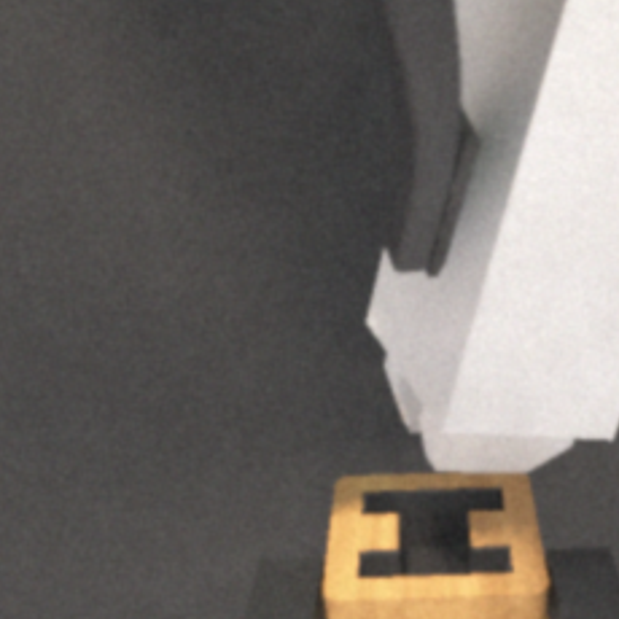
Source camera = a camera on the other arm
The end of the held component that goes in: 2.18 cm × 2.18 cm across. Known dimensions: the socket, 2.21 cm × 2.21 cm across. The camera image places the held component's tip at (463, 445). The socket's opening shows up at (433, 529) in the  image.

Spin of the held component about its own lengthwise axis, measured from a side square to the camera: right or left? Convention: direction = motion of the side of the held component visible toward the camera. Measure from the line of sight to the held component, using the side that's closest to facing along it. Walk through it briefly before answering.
Across its leading end, its midline runs from (418, 443) to (506, 446)
Square to the camera, that would run from (416, 431) to (510, 459)
So it's rolled about 30° right
Answer: Right
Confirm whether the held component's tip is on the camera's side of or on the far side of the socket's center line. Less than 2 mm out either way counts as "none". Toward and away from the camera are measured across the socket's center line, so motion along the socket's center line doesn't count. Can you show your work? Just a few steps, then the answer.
Leading end at (463, 445), socket at (433, 529)
Gap along the axis ≈ 12.5 mm
Pushed straight in, it lands at (464, 512)
Its miss has a component of 16.4 px away from the camera
Scale that way ≈ 3.73 px/mm
Offset = 16.4 / 3.73 = 4.4 mm
Answer: Far side
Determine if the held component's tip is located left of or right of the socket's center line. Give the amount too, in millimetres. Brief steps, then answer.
Leading end at (463, 445), socket at (433, 529)
Gap along the axis ≈ 12.5 mm
Pushed straight in, it lands at (464, 512)
Its miss has a component of 30.9 px right
Scale that way ≈ 6.41 px/mm
Offset = 30.9 / 6.41 = 4.8 mm
Answer: Right, 4.8 mm
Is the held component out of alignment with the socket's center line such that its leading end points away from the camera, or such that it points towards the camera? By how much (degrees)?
Towards, 2 degrees
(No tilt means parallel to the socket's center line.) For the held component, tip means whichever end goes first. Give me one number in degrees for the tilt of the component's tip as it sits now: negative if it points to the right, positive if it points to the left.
+16°
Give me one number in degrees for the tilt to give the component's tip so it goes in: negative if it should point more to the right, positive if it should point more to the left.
-16°
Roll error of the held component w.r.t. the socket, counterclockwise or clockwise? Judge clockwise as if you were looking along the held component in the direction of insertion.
Counterclockwise
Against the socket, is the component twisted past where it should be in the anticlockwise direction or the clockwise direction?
anticlockwise
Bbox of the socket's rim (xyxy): [360, 488, 509, 576]
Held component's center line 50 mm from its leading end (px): (560, 124)
